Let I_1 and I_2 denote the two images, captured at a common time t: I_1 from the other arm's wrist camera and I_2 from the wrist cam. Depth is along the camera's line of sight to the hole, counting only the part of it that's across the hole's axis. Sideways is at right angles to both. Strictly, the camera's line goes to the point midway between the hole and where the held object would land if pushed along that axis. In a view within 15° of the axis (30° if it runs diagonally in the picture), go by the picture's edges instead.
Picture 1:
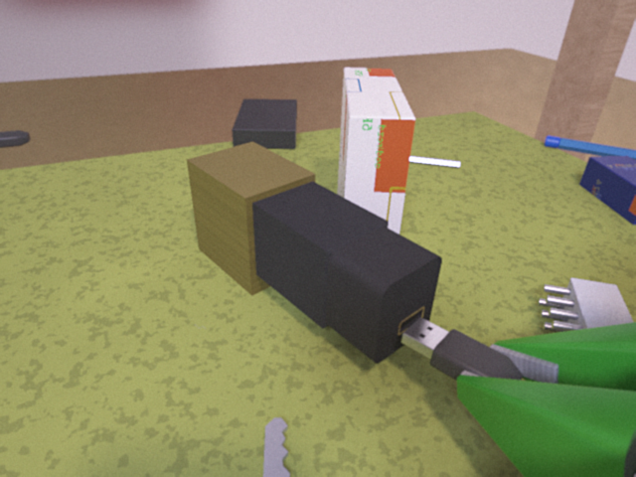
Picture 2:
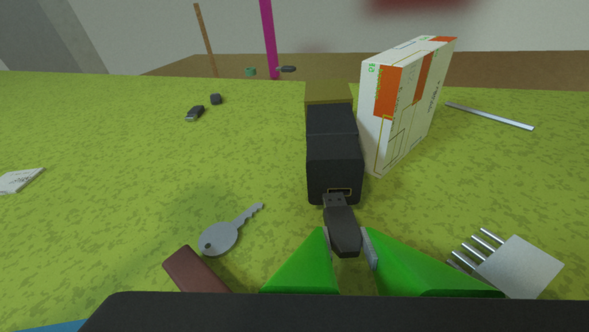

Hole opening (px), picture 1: (411, 320)
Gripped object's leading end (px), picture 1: (410, 329)
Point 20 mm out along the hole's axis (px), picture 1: (458, 352)
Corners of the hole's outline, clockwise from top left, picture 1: (400, 323), (423, 307), (421, 318), (399, 333)
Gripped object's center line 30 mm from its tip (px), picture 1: (492, 374)
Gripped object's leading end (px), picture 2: (332, 195)
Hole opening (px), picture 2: (339, 192)
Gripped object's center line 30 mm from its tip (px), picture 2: (345, 240)
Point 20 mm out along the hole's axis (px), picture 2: (342, 219)
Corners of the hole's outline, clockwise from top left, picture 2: (328, 189), (350, 188), (349, 195), (328, 195)
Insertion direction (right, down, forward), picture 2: [0.08, -0.63, 0.78]
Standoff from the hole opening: 3 mm
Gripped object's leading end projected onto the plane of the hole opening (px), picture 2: (331, 191)
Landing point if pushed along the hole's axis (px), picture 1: (404, 324)
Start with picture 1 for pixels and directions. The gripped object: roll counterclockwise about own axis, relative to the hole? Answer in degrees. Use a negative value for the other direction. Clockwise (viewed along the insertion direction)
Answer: -4
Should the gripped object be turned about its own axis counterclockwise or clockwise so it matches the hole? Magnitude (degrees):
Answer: Counterclockwise, 4°
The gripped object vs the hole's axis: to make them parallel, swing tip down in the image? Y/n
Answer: No
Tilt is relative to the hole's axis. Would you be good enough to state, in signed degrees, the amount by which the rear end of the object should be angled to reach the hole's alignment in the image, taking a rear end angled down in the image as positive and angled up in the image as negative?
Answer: +6°
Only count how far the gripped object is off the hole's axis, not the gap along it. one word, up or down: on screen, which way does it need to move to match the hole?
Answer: up
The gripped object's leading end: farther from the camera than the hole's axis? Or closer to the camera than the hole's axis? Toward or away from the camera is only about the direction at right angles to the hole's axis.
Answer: Closer
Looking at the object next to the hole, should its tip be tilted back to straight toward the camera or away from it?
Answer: Its tip should be tilted back away from the camera.
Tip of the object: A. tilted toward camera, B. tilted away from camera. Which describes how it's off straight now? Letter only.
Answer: A
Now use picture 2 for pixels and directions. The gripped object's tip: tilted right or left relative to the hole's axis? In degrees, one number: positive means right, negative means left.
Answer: -8
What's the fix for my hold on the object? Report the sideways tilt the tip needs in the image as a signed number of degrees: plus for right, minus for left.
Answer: 8°
